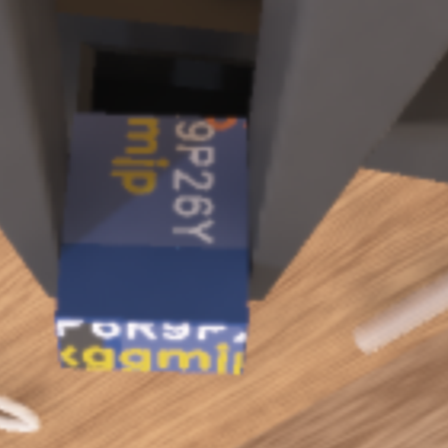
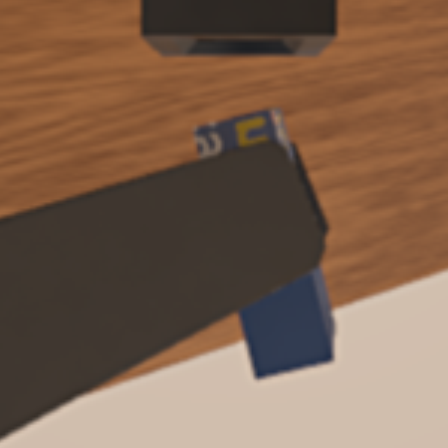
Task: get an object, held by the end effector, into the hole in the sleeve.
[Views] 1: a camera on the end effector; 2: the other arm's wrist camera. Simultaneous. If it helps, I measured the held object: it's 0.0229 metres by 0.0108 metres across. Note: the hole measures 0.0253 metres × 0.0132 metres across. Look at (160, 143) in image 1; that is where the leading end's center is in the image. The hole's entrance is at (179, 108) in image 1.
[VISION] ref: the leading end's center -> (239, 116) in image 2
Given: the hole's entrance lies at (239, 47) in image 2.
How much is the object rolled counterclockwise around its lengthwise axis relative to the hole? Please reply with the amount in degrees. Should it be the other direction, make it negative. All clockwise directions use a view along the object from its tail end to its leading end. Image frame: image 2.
5.5

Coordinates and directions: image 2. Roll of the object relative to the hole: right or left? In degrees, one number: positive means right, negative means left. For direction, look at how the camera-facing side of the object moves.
-5.5

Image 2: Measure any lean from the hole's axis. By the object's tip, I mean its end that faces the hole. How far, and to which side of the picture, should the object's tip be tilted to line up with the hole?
14.1° to the right

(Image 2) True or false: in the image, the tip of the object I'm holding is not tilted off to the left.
False

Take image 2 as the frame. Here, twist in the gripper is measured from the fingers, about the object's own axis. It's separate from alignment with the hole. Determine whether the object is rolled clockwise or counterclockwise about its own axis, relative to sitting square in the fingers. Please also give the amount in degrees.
counterclockwise, 0.1°

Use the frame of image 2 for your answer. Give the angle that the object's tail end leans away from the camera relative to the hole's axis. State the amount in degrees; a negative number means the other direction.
0.3

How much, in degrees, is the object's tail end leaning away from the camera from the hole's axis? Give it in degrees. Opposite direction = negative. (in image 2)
0.3

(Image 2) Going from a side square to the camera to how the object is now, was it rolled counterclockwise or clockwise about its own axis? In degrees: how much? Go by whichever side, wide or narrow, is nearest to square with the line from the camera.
counterclockwise, 5.6°

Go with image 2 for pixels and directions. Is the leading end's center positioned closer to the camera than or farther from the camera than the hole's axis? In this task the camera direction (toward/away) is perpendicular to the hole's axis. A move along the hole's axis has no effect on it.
farther

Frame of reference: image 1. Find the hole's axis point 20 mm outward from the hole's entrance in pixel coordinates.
(181, 188)

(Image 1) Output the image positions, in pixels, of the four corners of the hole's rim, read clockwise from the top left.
(94, 56), (275, 76), (259, 157), (88, 140)

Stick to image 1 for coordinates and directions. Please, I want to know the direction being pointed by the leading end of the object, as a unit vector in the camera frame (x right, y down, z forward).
[0.02, -0.86, 0.51]

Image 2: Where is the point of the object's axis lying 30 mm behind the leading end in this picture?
(291, 323)

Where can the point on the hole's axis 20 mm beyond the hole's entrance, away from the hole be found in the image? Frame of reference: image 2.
(239, 189)

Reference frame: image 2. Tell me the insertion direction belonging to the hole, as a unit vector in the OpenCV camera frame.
[0.00, -0.99, 0.12]

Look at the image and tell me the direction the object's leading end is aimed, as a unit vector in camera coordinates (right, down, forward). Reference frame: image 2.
[-0.24, -0.96, 0.11]

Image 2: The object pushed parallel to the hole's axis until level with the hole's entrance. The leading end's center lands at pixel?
(239, 49)

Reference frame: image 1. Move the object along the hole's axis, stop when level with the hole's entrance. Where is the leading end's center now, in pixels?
(160, 106)

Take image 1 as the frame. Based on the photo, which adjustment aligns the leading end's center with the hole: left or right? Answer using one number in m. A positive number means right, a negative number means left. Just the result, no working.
0.0028

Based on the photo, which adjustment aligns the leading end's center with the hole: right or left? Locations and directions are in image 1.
right
